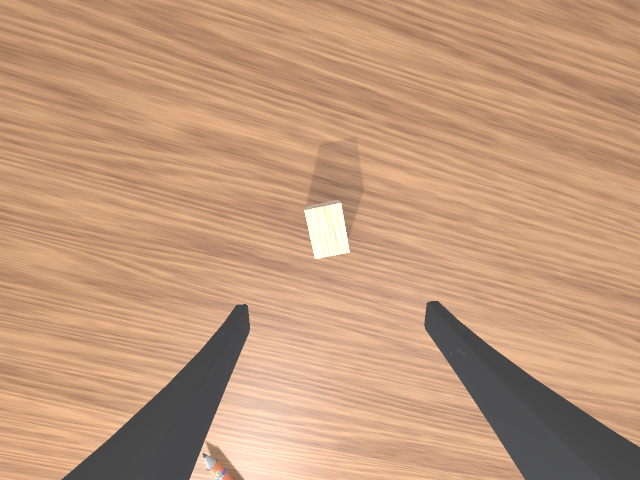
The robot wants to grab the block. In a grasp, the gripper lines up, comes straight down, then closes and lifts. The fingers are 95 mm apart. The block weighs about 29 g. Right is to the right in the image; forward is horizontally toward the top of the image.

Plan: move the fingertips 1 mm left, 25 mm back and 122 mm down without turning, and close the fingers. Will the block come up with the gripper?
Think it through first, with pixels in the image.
Open fingertips: (282, 271) and (371, 270)
Their height above the table: 14 mm
Way in: clear.
Between the pads: nothing. They close 10 mm to the side of it.
Answer: No

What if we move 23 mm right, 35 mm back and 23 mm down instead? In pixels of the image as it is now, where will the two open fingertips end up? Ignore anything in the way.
(297, 342) and (438, 339)

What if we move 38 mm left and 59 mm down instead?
(220, 273) and (343, 271)

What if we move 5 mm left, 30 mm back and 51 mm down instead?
(263, 313) and (385, 311)

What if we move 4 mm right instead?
(257, 316) and (433, 313)
